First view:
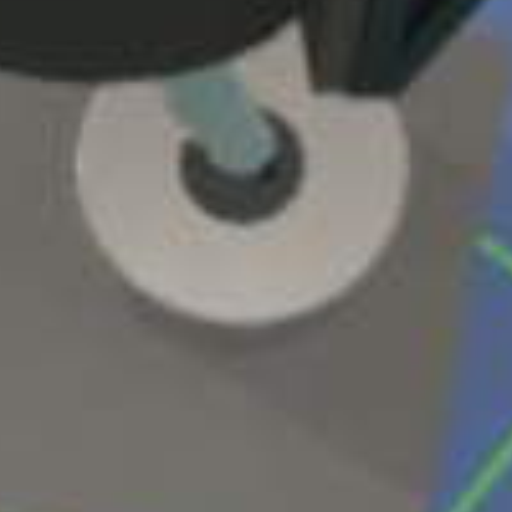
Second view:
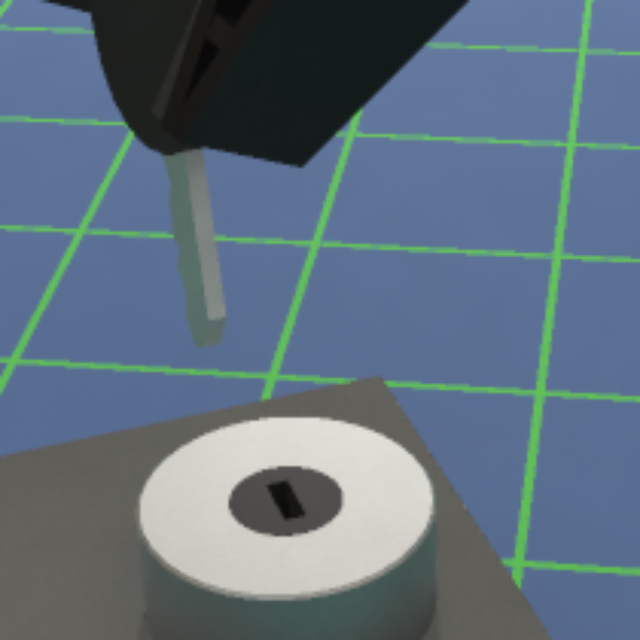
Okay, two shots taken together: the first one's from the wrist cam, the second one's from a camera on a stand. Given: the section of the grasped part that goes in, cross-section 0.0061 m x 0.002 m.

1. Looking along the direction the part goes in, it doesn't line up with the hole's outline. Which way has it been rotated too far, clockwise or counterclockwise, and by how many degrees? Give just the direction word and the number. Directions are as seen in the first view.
counterclockwise 13
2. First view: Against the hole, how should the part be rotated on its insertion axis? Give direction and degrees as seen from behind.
Clockwise 13°
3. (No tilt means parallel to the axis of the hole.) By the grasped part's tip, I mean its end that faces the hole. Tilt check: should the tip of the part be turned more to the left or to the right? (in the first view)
left
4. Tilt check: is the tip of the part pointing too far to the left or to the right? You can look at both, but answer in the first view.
right
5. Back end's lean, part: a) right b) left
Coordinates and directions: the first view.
b
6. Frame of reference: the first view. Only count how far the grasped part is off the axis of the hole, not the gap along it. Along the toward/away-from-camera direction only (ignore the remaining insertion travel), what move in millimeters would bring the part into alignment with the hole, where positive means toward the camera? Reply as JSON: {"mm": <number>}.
{"mm": -7.2}
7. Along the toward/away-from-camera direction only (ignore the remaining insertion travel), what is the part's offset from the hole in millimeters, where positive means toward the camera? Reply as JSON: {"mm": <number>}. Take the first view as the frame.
{"mm": 7.2}
